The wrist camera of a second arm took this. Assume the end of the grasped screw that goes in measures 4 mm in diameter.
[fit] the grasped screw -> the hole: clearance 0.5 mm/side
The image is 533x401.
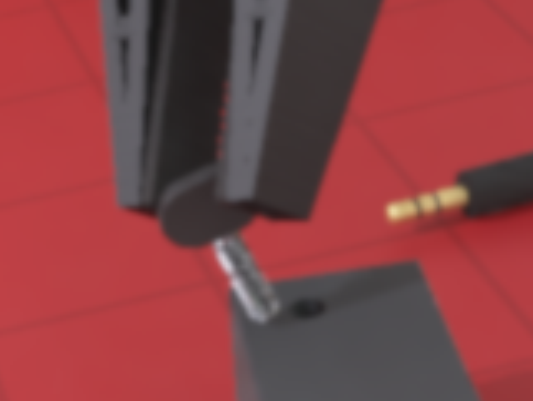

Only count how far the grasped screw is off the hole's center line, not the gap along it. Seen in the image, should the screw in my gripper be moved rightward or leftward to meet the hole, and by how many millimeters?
Rightward, 5.6 mm
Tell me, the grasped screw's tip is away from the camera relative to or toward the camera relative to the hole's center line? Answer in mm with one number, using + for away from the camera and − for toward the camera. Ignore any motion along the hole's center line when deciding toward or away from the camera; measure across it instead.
-2.8
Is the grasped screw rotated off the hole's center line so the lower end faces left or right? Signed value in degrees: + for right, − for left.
+20
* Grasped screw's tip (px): [265, 311]
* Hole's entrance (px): [306, 308]
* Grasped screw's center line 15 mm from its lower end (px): [220, 227]
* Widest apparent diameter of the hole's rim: 37 px
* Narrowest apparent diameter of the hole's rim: 21 px
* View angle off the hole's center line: 56°
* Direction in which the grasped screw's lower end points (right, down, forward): [0.49, 0.68, 0.54]
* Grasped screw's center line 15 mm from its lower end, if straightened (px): [259, 216]
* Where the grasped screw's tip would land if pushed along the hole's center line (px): [265, 322]
